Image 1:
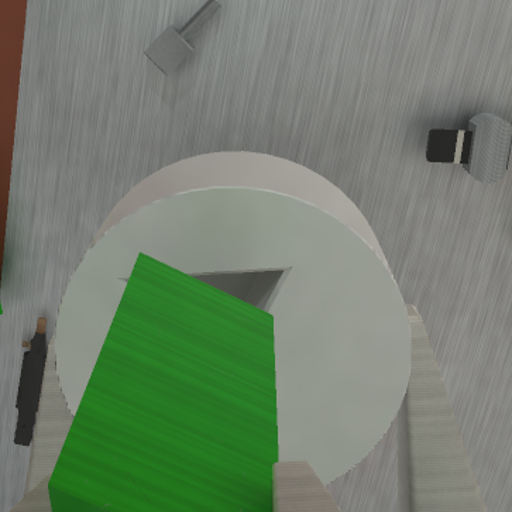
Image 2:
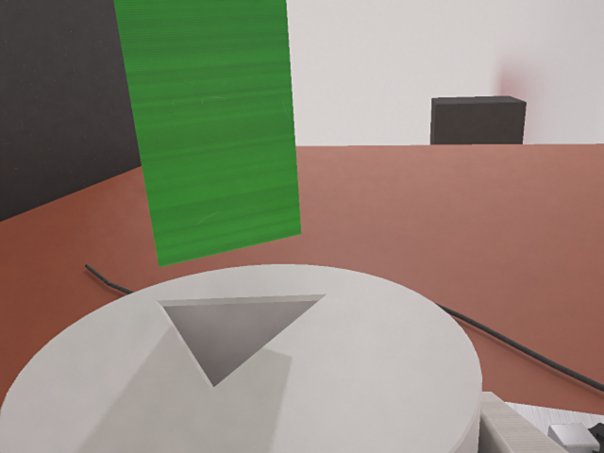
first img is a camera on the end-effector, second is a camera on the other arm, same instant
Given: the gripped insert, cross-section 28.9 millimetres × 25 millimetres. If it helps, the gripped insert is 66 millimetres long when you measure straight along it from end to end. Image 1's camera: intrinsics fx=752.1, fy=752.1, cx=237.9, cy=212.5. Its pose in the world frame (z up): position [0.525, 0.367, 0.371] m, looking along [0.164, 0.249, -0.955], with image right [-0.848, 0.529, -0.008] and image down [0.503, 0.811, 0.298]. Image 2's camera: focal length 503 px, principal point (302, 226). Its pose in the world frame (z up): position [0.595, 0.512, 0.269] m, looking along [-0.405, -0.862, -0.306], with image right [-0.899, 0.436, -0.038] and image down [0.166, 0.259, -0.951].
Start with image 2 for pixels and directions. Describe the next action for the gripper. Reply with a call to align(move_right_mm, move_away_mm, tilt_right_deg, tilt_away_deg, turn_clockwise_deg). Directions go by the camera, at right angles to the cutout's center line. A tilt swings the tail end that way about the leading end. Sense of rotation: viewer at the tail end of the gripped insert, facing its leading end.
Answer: align(0.5, -8.1, 1, 2, -32)
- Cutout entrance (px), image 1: (208, 319)
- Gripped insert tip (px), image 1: (188, 318)
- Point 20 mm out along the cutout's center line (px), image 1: (201, 364)
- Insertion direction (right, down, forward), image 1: [0.02, -0.30, 0.95]
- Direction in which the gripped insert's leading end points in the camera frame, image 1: [0.03, -0.33, 0.94]
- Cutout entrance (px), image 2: (232, 321)
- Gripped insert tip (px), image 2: (220, 237)
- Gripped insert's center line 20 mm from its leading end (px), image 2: (209, 140)
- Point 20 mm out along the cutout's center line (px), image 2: (222, 227)
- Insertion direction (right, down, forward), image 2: [0.05, 0.95, 0.31]
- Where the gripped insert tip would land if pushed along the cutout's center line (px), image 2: (228, 304)
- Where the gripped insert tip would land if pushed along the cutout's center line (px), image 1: (194, 287)
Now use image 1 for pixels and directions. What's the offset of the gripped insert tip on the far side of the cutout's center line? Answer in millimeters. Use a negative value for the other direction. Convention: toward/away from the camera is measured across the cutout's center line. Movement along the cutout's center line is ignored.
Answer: -7.0
